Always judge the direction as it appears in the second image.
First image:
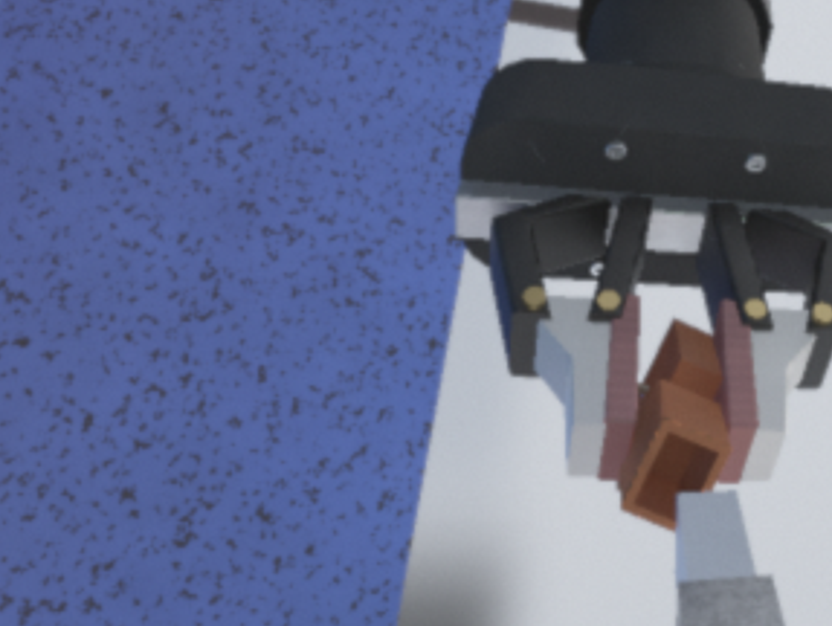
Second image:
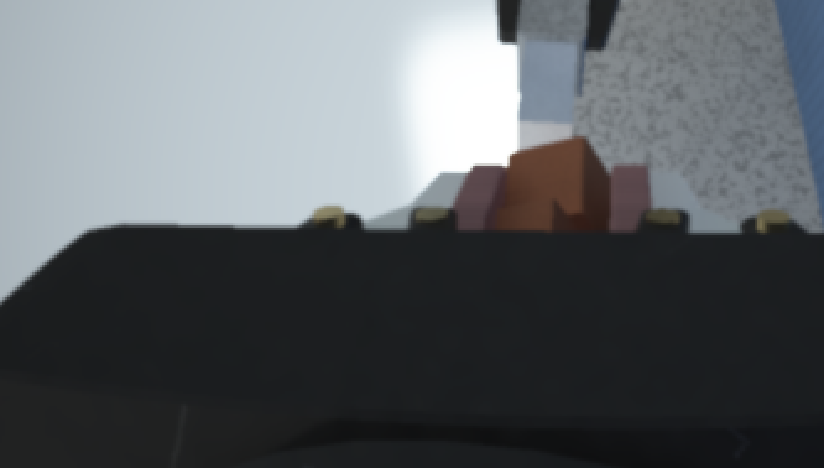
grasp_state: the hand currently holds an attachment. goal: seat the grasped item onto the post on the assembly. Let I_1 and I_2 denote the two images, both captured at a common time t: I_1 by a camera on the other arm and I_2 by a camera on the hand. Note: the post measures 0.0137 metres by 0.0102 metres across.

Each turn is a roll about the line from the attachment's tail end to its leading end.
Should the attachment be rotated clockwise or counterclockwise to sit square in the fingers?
Clockwise

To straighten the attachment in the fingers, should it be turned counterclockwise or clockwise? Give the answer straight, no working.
Clockwise
